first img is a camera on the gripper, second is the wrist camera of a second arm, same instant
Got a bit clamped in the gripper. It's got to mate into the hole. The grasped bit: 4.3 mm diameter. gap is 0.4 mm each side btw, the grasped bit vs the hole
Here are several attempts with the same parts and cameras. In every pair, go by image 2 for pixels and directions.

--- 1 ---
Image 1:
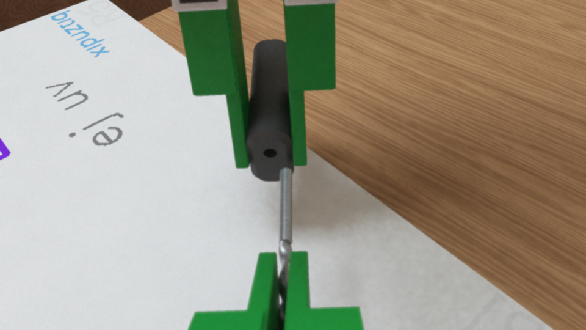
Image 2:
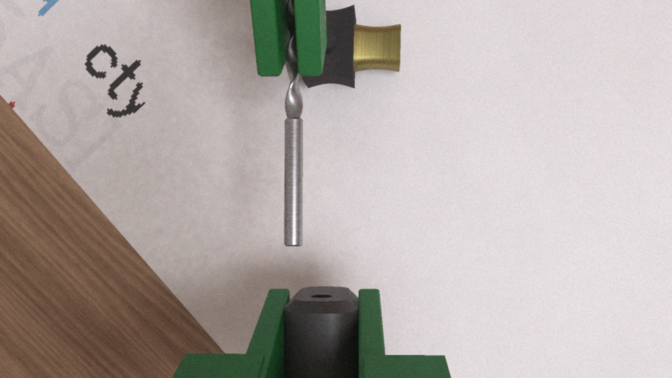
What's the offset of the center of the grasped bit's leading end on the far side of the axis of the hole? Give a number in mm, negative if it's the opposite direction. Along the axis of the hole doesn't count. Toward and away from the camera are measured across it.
-3

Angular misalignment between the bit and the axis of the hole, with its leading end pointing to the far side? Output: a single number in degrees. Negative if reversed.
0.0
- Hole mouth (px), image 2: (321, 296)
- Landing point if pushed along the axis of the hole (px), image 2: (293, 298)
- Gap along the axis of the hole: 12 mm

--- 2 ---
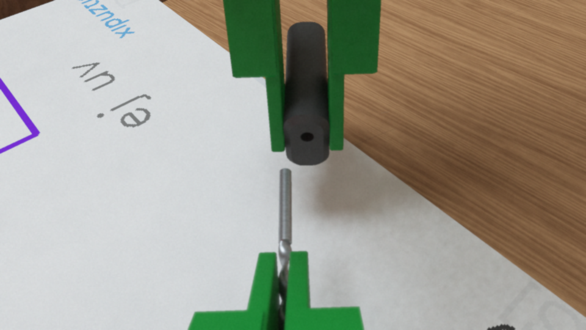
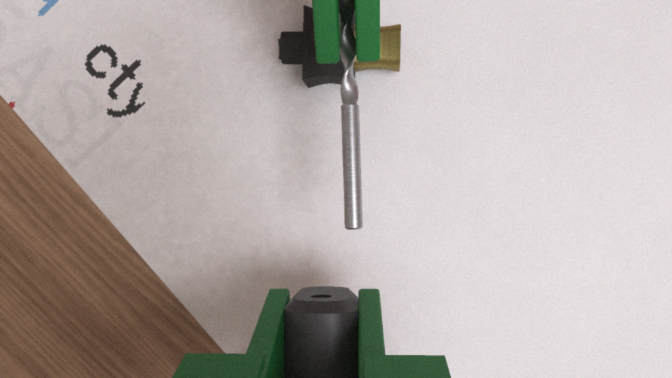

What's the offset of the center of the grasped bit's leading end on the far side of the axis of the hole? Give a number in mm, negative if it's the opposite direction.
0

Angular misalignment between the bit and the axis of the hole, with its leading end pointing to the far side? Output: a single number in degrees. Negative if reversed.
1.6
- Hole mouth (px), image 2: (321, 296)
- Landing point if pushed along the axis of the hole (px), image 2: (354, 296)
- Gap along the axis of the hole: 16 mm

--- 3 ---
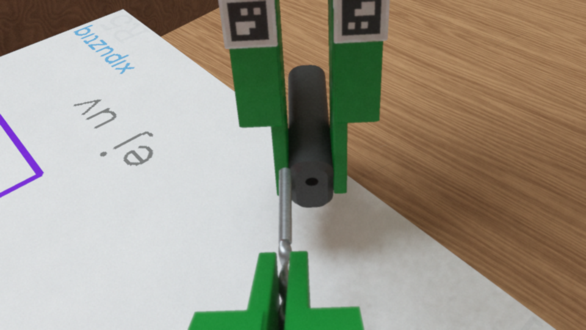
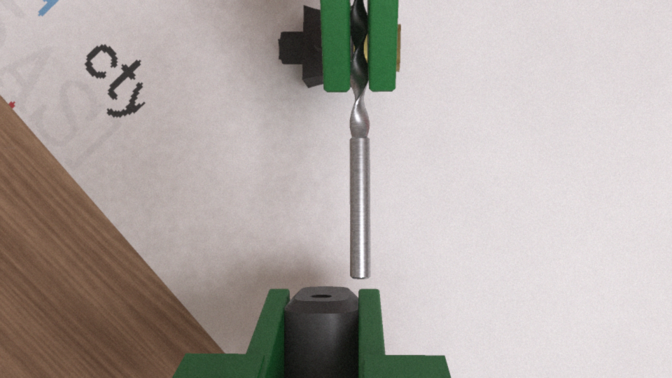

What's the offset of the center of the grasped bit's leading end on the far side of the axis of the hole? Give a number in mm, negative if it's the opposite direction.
-14

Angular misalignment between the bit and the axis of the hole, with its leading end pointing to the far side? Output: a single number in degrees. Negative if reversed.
0.0
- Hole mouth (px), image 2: (321, 296)
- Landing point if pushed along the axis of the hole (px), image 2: (360, 306)
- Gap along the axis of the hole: 6 mm

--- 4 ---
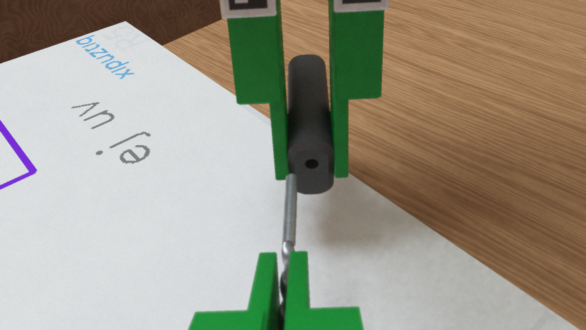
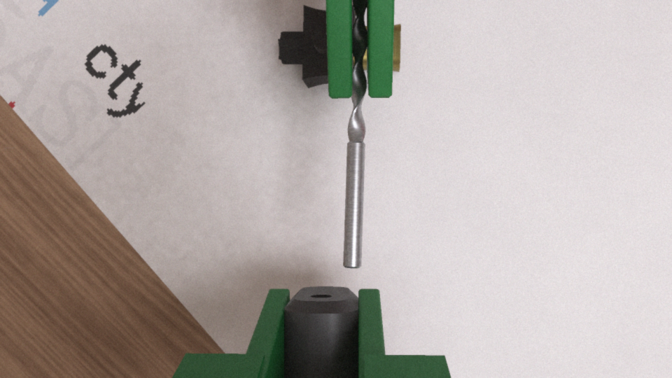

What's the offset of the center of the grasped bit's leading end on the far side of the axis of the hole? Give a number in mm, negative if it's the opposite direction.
-1

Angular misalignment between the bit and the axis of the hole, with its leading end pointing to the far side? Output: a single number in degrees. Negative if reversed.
0.2
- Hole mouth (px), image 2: (321, 296)
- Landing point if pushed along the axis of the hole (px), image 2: (352, 296)
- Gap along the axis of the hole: 7 mm

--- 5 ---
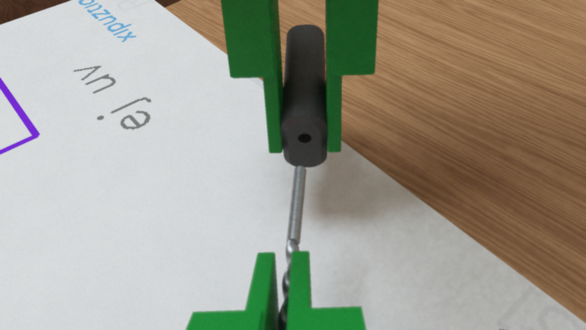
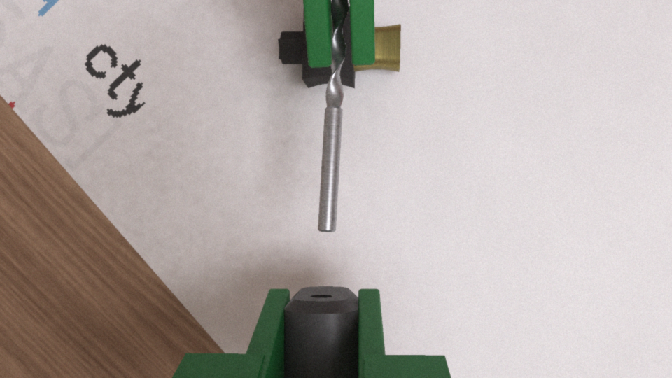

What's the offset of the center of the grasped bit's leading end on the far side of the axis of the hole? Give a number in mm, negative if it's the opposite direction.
0

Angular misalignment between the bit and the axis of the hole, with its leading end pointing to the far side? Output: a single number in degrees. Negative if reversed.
-0.7
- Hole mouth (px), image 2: (321, 296)
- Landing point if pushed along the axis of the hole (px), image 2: (326, 296)
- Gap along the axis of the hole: 15 mm
